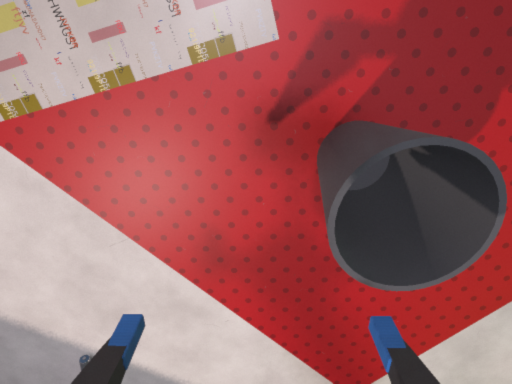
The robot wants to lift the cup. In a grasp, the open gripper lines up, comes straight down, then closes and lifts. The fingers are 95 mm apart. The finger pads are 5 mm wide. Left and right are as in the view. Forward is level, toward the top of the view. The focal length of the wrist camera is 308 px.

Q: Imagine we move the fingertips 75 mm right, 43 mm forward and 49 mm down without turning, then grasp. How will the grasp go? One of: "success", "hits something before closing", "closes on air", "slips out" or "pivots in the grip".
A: success

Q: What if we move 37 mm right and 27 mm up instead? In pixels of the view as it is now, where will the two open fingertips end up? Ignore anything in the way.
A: (225, 380) and (501, 383)
